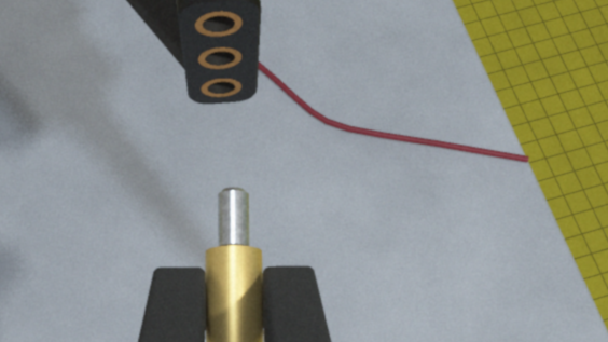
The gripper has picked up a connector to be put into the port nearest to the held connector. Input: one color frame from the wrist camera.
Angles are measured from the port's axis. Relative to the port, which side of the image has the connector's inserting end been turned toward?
Right

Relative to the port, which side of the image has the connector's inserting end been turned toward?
Right

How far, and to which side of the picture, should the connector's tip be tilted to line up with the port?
4° to the left

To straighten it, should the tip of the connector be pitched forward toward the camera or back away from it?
The tip should be pitched back away from the camera.

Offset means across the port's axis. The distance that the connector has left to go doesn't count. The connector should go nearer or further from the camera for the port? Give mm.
Nearer, 4.2 mm.

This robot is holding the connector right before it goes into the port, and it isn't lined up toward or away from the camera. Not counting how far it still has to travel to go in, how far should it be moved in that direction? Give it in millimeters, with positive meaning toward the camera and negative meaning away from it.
+4.2 mm
